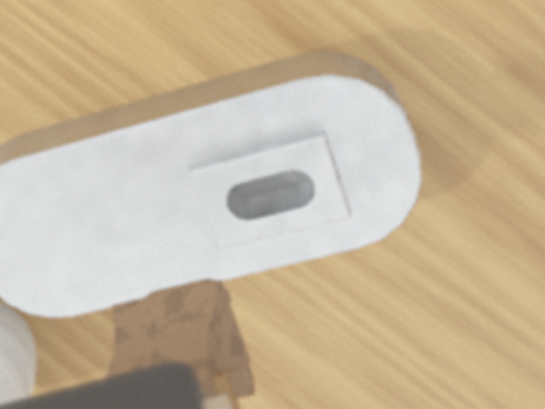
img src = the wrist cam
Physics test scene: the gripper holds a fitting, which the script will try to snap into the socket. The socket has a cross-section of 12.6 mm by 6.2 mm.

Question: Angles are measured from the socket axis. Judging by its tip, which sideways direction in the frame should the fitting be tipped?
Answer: Left
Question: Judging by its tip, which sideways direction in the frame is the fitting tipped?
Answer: Right
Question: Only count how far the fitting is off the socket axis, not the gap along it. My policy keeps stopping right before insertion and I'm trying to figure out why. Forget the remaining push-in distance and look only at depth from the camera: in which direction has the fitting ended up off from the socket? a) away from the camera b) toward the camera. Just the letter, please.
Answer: a
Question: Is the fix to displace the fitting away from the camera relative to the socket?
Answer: No
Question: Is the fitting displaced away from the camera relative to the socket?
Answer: Yes
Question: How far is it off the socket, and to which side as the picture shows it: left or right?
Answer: 11 mm to the left
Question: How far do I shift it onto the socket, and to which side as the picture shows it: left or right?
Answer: 11 mm to the right
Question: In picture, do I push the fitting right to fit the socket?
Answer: Yes
